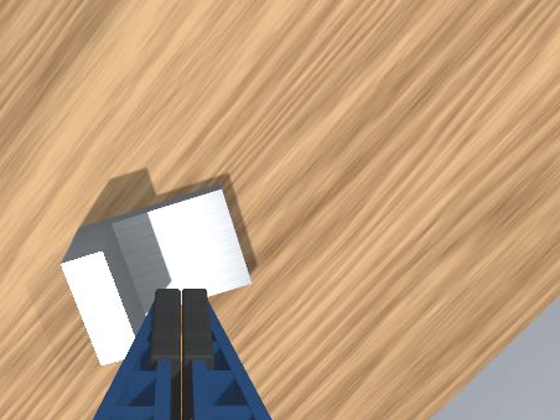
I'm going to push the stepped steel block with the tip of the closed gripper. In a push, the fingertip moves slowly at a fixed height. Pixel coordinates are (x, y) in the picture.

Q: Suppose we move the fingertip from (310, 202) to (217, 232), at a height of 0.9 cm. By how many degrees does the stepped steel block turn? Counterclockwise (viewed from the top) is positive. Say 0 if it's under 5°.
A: 0
